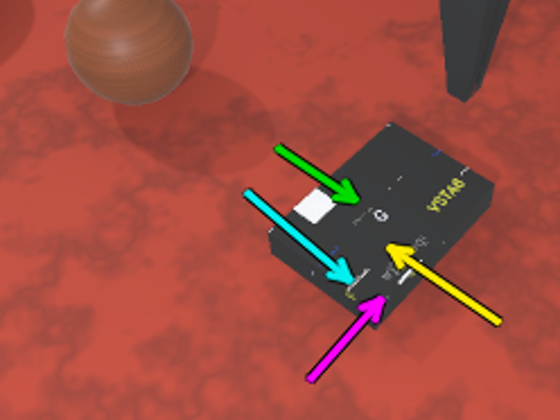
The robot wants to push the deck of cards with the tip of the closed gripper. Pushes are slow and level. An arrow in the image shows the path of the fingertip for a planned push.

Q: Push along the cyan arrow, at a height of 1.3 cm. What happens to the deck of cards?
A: It slides, and turns counterclockwise by about 40° (seen from above).
